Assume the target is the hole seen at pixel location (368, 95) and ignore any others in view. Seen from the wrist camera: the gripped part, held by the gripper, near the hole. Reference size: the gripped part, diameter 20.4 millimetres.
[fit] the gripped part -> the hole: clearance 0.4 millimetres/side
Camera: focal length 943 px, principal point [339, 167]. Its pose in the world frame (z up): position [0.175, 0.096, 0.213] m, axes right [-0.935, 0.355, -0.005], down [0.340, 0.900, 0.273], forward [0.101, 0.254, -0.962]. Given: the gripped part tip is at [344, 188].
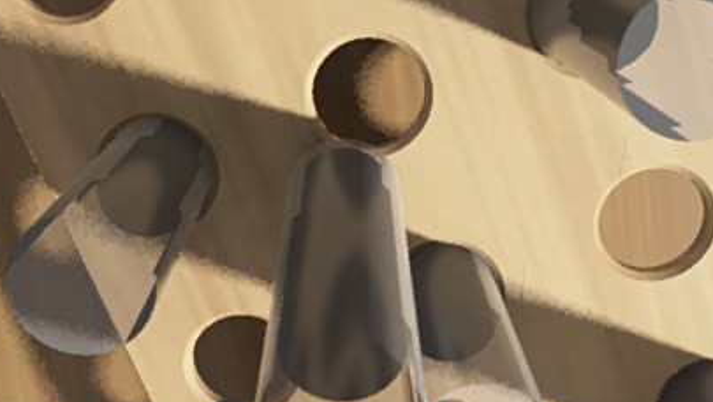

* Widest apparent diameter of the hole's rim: 115 px
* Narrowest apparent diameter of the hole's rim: 112 px
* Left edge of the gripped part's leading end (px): [294, 188]
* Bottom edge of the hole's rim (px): [368, 151]
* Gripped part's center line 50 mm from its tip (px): [342, 332]
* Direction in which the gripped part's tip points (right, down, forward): [0.01, -0.37, 0.93]
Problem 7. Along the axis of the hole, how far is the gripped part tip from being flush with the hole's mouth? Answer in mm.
Can't tell exactly from nearly end-on: probably 0 to 17 mm. A side view would help.
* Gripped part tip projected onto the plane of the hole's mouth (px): [344, 183]
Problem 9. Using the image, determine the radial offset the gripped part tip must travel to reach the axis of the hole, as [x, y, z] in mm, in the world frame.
[-10.1, -14.1, 0.0]
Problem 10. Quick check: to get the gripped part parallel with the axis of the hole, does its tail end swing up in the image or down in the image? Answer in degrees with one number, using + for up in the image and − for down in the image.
6
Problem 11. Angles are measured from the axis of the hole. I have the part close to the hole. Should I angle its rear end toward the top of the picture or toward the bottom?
Top
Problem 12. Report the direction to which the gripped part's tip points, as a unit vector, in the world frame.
[-0.04, -0.09, -0.99]
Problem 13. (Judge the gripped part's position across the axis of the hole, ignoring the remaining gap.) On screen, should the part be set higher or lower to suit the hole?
higher
